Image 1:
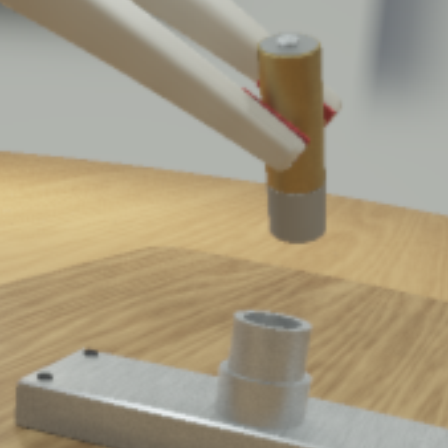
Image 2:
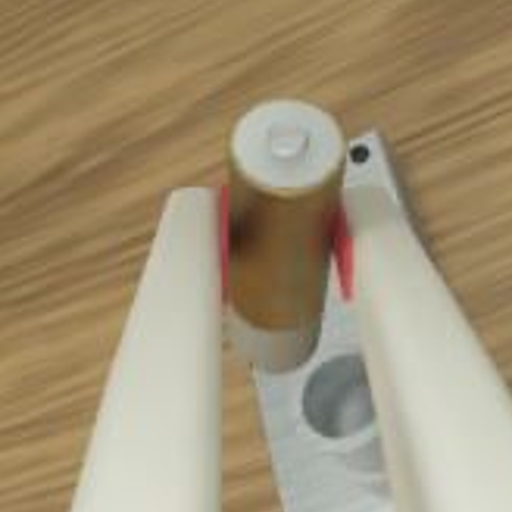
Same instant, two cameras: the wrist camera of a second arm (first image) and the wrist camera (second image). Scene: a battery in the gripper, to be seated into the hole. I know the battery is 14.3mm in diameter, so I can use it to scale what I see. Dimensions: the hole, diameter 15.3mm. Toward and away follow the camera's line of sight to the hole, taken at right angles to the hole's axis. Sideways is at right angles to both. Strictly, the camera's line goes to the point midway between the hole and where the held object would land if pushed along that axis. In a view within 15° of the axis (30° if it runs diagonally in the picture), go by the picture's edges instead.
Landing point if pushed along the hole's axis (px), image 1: (284, 322)
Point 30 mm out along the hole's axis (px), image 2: (264, 334)
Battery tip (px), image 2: (273, 333)
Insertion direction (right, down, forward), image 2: [0.48, 0.52, 0.71]
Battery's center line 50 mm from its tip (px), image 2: (287, 143)
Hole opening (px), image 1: (273, 320)
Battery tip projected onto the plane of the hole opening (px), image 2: (335, 383)
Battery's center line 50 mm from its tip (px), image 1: (288, 43)
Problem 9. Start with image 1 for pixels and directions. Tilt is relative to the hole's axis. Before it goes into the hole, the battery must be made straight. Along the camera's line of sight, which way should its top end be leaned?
Away from the camera
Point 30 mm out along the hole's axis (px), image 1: (289, 204)
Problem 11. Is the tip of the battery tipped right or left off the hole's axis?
Right
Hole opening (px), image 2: (342, 396)
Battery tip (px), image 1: (297, 229)
